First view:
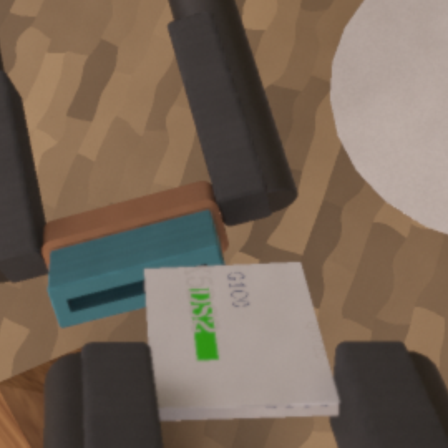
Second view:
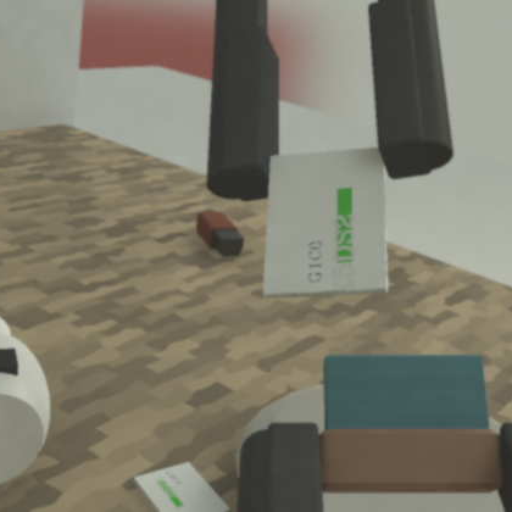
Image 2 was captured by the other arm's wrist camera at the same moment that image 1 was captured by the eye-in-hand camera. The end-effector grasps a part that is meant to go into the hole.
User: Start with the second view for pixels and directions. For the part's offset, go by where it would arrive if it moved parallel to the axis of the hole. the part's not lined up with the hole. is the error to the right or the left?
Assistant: to the left
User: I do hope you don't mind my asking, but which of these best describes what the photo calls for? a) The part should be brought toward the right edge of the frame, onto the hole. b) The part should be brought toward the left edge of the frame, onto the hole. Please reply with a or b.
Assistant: a
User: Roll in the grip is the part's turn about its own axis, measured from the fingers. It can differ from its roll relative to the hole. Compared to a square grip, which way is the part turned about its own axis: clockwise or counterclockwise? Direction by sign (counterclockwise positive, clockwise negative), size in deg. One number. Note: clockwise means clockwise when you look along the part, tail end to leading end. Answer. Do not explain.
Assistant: 4
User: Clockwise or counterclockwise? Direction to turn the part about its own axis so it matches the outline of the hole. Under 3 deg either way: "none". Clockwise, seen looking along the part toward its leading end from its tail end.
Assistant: Counterclockwise
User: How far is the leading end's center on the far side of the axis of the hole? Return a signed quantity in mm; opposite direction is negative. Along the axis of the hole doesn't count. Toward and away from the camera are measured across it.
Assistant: -7.0
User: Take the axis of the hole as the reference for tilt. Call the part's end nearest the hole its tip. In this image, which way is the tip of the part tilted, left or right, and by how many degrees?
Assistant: Left, 2 degrees
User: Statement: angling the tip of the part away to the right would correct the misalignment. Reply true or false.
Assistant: true
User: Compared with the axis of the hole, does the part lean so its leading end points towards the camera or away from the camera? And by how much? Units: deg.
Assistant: 6 deg towards
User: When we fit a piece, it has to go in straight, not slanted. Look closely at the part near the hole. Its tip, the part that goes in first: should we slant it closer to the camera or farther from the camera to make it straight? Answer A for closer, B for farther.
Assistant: B
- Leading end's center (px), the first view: (222, 270)
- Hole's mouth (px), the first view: (138, 288)
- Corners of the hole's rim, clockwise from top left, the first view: (66, 299), (206, 263), (210, 277), (70, 312)
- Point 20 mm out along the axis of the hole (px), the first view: (143, 354)
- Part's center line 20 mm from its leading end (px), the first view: (235, 353)
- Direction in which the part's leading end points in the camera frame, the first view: [0.07, -0.36, 0.93]
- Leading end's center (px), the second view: (324, 294)
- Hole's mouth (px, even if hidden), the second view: (401, 359)
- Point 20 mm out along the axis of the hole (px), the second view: (395, 261)
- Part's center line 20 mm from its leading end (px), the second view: (326, 203)
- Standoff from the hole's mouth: 11.4 mm
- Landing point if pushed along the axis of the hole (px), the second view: (326, 352)
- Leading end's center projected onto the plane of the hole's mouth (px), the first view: (214, 237)
